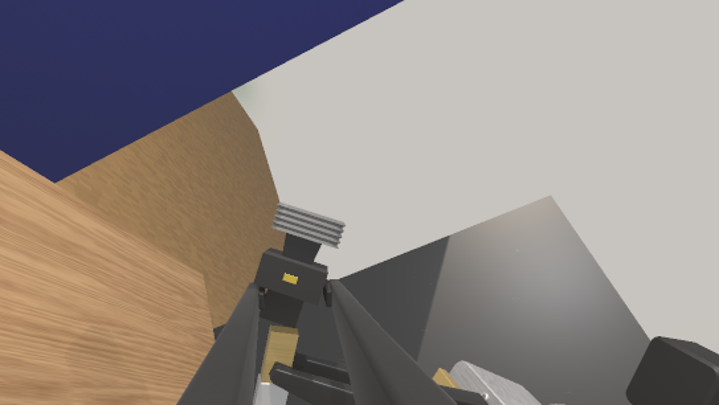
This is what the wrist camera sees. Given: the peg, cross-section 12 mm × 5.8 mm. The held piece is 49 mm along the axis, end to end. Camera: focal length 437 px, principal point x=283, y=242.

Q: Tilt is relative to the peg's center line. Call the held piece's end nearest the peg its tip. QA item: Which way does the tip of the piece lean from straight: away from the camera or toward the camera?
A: The tip leans 10° toward the camera.
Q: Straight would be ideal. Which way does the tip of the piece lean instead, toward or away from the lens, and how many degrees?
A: Toward the lens, 10°
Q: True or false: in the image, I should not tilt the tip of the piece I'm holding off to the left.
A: True
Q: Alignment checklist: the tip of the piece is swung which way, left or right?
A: left
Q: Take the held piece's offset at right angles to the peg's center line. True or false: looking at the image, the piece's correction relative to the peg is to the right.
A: True
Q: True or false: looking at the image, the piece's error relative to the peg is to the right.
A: False
